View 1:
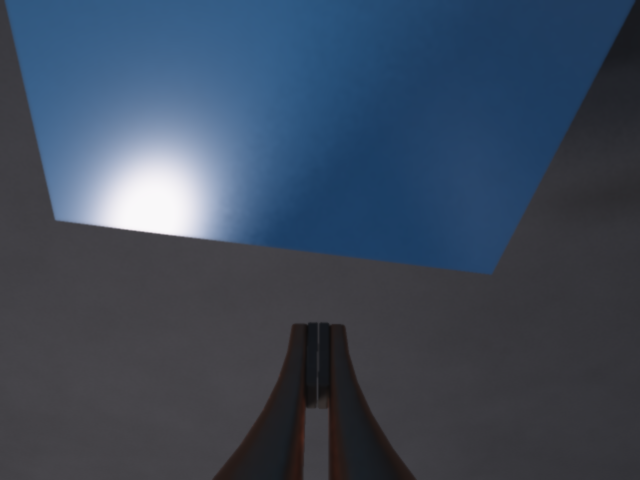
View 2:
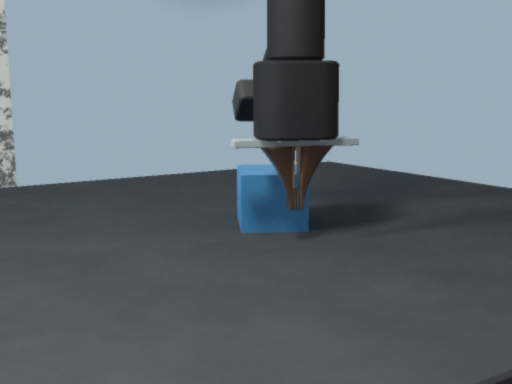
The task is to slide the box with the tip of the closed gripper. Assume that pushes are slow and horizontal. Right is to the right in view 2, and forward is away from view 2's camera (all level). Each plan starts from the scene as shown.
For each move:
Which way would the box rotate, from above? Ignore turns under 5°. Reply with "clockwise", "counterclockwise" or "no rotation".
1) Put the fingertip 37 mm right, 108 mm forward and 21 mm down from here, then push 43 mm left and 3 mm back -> counterclockwise
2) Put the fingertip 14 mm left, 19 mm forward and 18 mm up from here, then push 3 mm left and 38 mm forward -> no rotation
